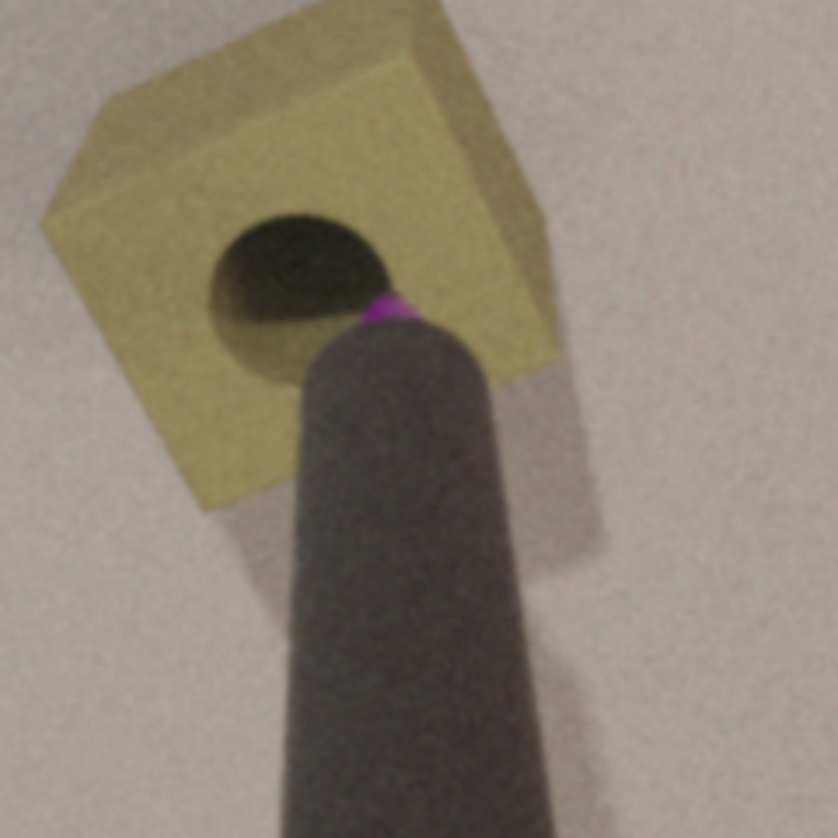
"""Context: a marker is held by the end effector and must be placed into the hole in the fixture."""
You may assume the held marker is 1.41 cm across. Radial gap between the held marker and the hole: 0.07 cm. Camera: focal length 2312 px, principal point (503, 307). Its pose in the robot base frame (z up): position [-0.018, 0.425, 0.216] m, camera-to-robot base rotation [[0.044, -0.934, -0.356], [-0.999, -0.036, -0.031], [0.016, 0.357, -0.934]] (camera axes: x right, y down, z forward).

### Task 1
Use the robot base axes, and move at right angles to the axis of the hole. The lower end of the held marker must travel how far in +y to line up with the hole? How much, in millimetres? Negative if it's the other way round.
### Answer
7
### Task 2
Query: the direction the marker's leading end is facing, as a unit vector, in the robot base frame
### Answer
[0.00, 0.05, -1.00]
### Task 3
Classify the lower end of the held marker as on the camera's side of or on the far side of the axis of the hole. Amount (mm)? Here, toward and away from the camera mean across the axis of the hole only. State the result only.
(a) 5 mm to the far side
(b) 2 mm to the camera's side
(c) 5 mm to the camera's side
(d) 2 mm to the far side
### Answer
b
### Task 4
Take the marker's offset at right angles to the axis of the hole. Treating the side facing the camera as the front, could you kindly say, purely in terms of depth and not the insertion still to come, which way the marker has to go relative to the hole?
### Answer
Toward the back
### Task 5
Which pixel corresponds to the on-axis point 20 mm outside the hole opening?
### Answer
(284, 395)
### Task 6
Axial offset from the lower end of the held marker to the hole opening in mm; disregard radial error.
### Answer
2 mm
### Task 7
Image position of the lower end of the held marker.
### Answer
(390, 296)
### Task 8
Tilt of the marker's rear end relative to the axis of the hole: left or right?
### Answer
right
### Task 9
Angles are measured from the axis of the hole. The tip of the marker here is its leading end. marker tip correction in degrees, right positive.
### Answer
3
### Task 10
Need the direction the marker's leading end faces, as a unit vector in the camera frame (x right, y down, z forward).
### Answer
[-0.06, -0.36, 0.93]
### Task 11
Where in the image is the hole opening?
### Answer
(301, 301)
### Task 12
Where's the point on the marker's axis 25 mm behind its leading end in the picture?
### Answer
(396, 417)
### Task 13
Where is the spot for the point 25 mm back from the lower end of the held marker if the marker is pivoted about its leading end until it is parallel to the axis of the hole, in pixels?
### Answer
(379, 417)
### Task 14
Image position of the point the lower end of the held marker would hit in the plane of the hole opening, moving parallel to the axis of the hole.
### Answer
(390, 289)
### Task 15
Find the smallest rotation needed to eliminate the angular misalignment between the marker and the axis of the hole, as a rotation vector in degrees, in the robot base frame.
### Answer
[-3, 0, 0]
